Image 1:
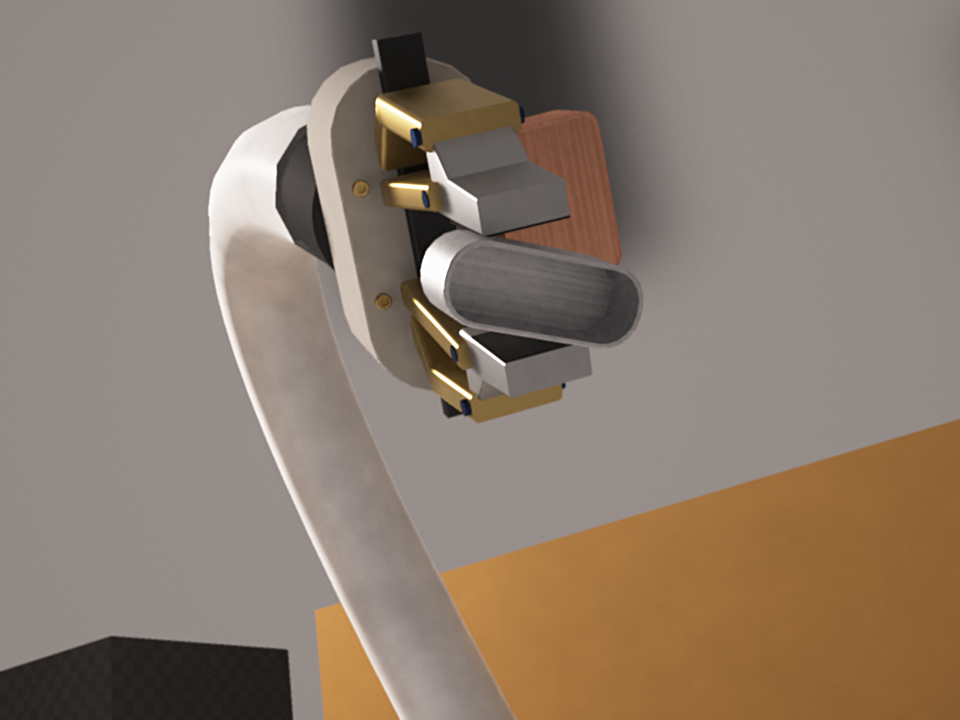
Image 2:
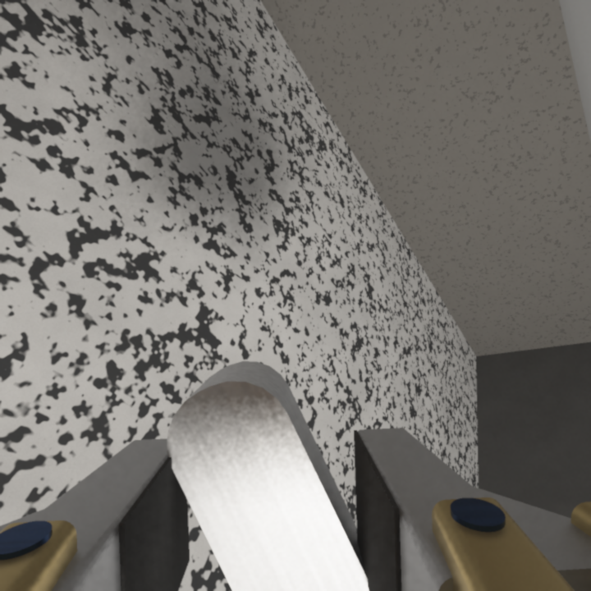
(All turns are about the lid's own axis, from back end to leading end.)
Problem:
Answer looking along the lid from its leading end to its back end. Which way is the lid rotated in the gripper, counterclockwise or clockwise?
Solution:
clockwise
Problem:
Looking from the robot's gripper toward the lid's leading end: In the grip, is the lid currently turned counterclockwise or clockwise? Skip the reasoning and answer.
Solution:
counterclockwise
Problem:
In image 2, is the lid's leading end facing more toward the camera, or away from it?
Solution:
away
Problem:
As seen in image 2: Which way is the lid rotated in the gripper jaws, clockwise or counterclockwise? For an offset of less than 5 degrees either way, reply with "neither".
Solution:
counterclockwise
